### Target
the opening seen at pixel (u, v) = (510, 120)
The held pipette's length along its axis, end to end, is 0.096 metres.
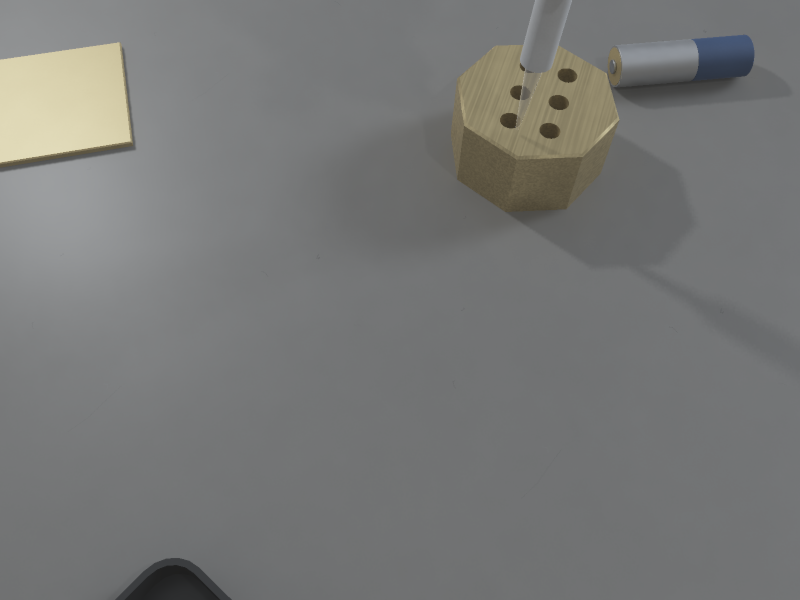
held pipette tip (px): (516, 129)
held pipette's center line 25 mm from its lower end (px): (529, 86)
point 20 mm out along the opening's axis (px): (516, 87)
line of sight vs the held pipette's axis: 46 deg
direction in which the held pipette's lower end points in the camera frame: [-0.09, 0.54, 0.84]
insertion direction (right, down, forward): [-0.03, 0.52, 0.86]
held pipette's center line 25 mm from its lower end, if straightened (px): (525, 87)
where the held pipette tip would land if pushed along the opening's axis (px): (516, 132)
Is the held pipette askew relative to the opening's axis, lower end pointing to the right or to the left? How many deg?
left, 3 deg
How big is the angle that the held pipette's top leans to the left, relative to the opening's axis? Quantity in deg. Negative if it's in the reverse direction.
-3
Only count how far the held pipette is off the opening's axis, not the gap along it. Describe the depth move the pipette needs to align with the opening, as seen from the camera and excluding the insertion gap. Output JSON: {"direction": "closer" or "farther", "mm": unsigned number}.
{"direction": "farther", "mm": 6.6}
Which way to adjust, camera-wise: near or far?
Far.
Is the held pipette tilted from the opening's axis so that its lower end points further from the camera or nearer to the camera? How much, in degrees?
nearer, 2 deg
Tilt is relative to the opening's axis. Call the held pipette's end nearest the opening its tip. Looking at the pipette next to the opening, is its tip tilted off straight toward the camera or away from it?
Its tip is tilted off toward the camera.
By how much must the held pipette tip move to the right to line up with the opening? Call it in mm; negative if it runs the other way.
-3.6
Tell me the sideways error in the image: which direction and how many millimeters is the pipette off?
Right, 3.6 mm
